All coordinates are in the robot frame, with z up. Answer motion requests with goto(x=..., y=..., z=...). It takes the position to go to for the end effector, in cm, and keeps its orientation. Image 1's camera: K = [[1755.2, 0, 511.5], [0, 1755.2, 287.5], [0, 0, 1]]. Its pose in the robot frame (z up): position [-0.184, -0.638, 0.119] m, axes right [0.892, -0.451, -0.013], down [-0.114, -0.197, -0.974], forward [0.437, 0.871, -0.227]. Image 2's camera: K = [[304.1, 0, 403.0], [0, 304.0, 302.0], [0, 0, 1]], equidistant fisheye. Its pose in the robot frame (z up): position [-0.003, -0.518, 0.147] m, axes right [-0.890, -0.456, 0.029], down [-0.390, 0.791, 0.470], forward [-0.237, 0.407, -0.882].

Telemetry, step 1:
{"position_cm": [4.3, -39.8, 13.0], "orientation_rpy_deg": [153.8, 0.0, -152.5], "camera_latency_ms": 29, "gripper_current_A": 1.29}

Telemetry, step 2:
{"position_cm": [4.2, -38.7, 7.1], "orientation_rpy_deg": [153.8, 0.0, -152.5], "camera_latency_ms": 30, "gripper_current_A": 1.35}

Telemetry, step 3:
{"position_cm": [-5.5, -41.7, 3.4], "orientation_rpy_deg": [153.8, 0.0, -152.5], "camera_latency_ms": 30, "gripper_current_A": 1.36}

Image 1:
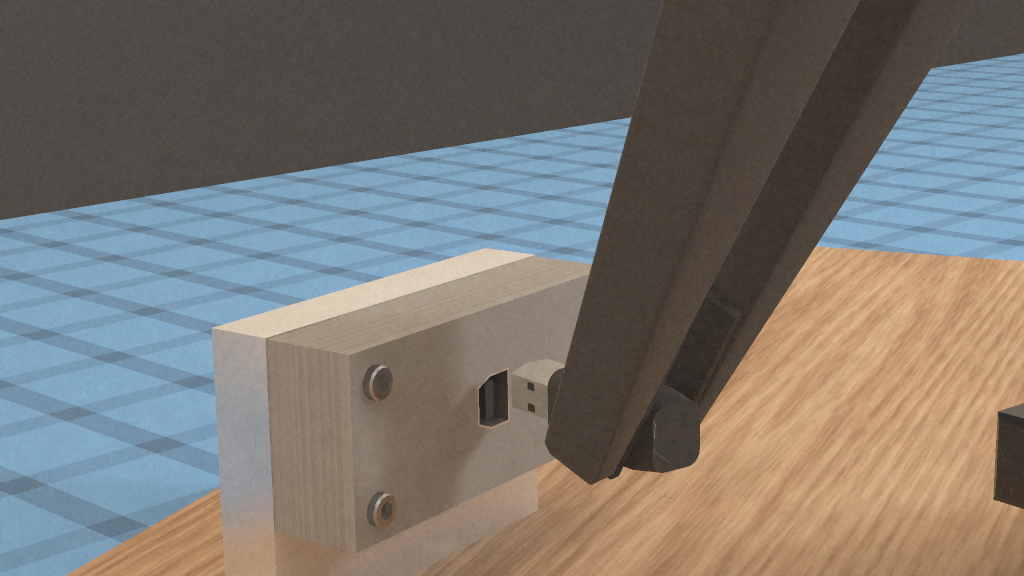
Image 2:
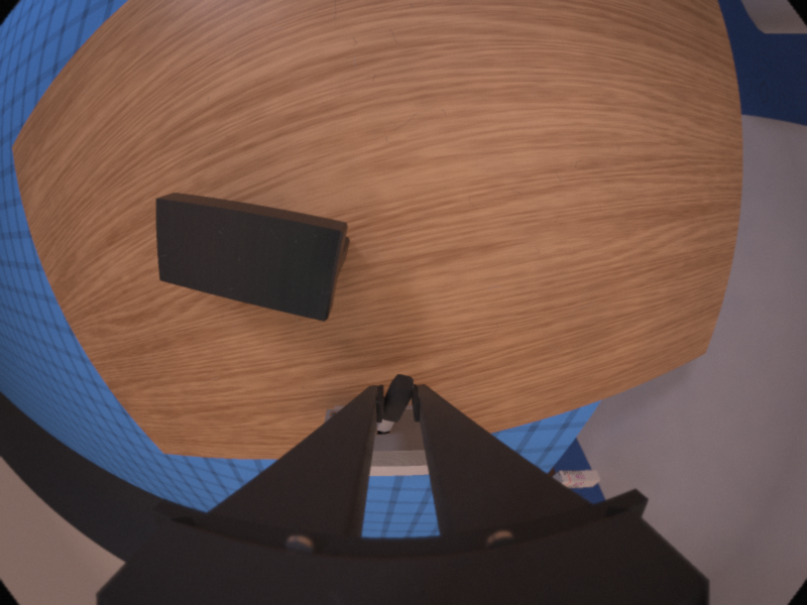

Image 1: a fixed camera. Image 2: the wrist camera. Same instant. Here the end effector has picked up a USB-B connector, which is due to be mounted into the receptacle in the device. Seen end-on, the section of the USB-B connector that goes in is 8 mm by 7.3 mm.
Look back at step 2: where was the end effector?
[4.2, -38.7, 7.1]

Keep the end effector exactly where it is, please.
goto(x=-5.5, y=-41.7, z=3.4)

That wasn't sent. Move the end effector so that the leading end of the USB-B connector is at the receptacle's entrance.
goto(x=-5.8, y=-41.0, z=3.0)
